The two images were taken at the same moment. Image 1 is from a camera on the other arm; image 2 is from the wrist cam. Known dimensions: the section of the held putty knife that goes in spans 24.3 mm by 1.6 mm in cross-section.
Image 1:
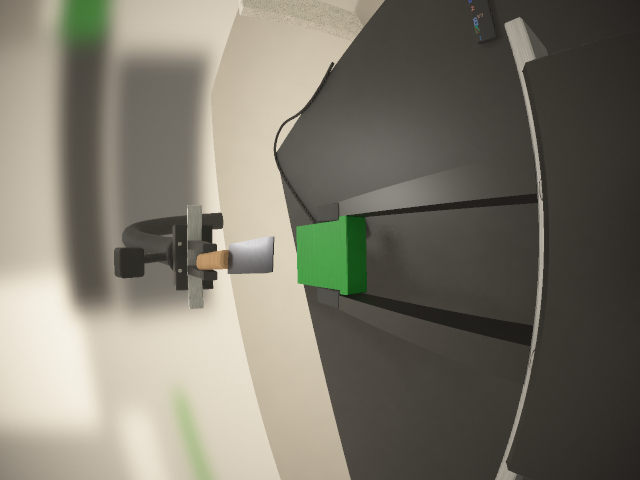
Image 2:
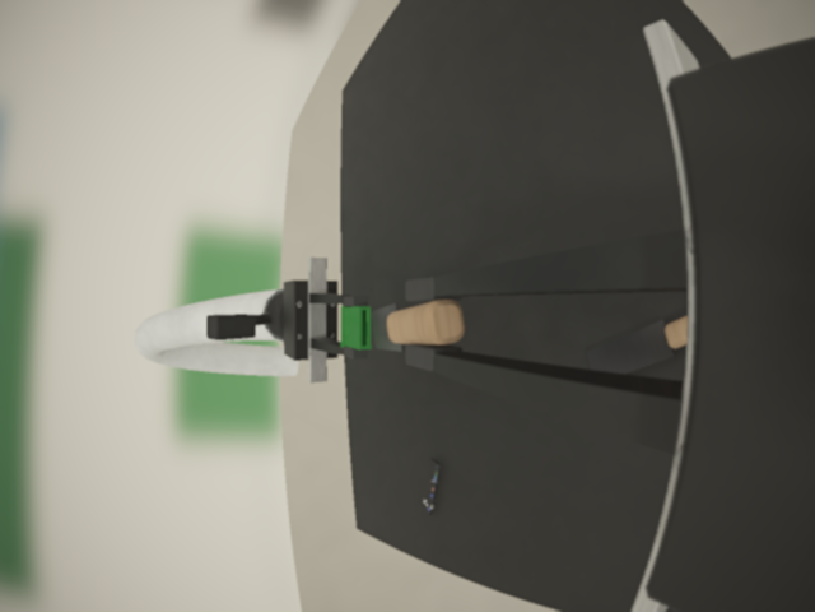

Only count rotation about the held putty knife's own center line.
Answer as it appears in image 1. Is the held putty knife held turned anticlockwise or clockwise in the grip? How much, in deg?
Clockwise, 7°
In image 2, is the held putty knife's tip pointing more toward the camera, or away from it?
Away
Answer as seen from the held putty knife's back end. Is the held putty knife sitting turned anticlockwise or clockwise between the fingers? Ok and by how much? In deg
Anticlockwise, 7°
